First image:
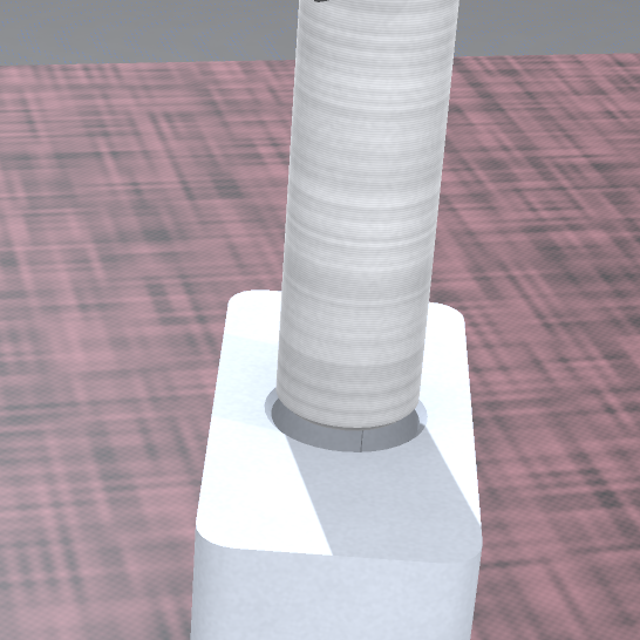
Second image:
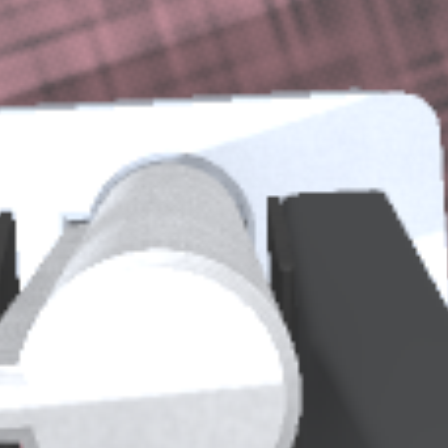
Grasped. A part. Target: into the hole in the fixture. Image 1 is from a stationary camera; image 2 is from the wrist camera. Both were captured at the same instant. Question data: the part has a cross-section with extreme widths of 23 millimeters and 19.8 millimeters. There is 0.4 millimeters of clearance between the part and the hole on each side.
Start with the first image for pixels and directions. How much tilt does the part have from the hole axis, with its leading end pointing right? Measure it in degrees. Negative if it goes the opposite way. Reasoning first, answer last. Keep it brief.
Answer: Leading end at [347, 399]
50 mm back along its center line: [374, 52]
If it were straight, that would be at [376, 53]
The difference has a component of 1.9 px left
At about 7.93 px/mm, that's 1.9 / 7.93 = 0.2 mm
Its rear end leans asin(0.2 / 50) = 0° that way
So: 0

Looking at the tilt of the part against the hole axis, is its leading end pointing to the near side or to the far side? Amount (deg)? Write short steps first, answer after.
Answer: If it were straight, the part would be seen about 61° from end-on
It's seen about 61° from end-on
Its rear end leans 61 - 61 = 0°
So: 0°

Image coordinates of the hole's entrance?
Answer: [346, 410]

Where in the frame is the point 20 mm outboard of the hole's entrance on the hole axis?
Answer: [357, 280]

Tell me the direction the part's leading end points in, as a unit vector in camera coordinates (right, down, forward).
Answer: [-0.06, 0.87, 0.49]

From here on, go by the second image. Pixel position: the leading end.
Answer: [168, 239]

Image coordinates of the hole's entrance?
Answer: [170, 237]

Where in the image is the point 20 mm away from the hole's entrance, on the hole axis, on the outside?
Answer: [169, 254]

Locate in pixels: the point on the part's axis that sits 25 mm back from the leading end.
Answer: [167, 261]

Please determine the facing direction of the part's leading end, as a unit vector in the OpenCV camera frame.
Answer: [-0.04, 0.09, 0.99]

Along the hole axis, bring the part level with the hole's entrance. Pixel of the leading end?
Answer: [168, 237]

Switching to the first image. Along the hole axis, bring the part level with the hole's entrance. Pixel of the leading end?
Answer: [346, 409]

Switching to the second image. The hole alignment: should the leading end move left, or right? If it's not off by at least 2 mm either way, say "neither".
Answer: neither
